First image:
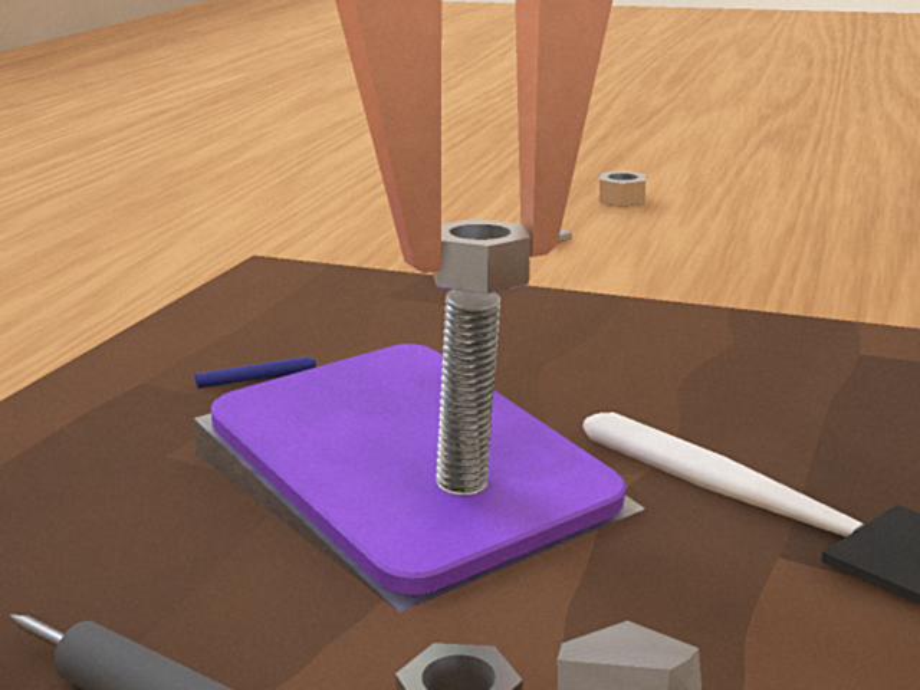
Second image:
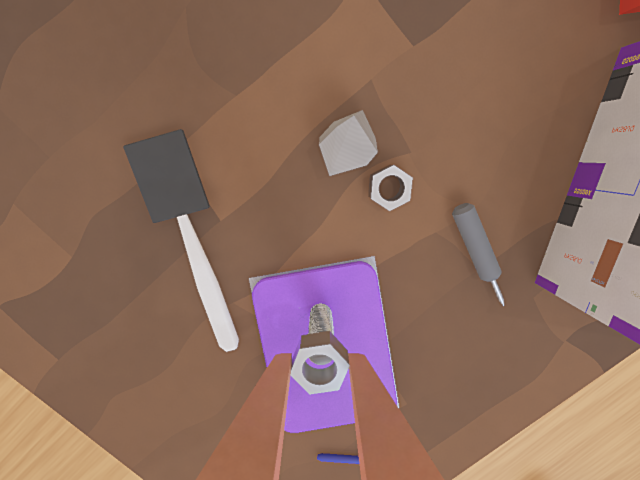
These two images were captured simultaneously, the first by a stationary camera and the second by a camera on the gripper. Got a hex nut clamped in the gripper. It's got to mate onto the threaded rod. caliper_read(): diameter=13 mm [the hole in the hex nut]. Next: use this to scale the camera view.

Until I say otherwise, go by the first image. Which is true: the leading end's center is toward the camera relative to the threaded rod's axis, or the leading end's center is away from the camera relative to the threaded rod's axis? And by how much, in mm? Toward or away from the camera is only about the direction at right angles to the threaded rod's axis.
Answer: toward, 0.9 mm
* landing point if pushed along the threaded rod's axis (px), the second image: x=319, y=349
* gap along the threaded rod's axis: 4.6 mm
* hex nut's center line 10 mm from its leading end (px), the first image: x=480, y=232
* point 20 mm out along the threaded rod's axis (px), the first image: x=479, y=208

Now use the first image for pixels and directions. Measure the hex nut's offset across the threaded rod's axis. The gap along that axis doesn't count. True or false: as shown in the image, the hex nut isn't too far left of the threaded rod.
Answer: True

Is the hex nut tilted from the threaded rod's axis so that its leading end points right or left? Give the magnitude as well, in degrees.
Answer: right, 3°

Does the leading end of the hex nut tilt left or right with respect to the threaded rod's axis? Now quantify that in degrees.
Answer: right, 3°
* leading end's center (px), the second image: x=319, y=354
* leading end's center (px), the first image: x=479, y=278
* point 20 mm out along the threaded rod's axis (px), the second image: x=321, y=377

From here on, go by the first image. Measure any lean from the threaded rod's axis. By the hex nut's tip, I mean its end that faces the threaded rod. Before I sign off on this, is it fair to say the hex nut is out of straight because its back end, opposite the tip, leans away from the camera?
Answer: Yes

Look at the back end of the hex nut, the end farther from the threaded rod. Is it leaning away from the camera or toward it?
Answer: Away
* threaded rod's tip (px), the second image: x=321, y=352
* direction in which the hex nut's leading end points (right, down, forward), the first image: [-0.01, 0.94, 0.33]
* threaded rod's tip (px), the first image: x=473, y=296
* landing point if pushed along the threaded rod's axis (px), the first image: x=478, y=298
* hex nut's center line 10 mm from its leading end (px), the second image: x=319, y=369
